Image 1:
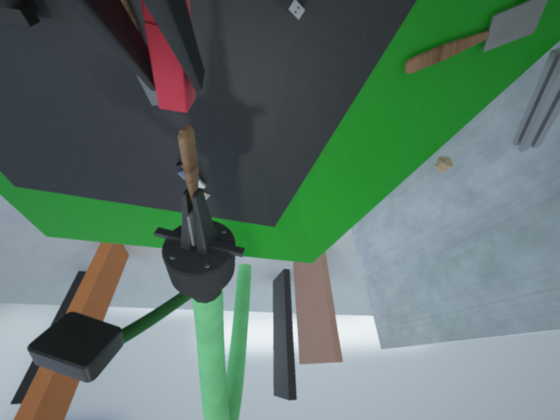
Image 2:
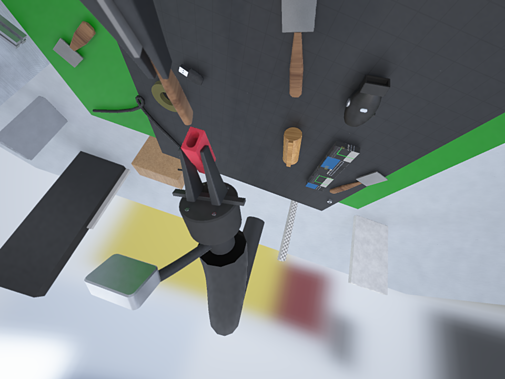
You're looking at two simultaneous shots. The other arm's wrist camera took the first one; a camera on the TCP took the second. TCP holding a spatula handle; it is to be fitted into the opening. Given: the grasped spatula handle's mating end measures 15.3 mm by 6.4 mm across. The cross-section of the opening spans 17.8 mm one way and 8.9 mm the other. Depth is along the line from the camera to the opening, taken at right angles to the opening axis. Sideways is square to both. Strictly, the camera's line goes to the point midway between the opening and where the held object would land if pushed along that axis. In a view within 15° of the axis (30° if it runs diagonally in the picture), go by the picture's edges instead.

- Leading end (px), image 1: (185, 127)
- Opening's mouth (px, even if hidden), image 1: (178, 103)
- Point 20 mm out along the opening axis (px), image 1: (182, 135)
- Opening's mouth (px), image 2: (192, 139)
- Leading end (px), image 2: (190, 119)
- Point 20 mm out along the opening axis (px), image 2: (186, 127)
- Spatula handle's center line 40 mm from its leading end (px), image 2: (170, 83)
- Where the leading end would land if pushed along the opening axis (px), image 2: (195, 131)
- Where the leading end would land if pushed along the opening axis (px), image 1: (182, 98)

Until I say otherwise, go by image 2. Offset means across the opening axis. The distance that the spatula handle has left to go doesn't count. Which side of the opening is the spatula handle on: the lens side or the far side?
the far side

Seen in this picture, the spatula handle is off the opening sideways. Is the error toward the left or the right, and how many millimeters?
Toward the right, 5.6 mm

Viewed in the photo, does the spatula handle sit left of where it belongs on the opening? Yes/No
No

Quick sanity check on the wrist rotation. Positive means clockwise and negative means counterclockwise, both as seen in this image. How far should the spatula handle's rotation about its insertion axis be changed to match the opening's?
14°

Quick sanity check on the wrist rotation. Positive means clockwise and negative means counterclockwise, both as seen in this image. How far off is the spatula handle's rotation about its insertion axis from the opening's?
-14°

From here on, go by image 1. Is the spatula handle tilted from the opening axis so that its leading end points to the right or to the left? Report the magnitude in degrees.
Left, 2°
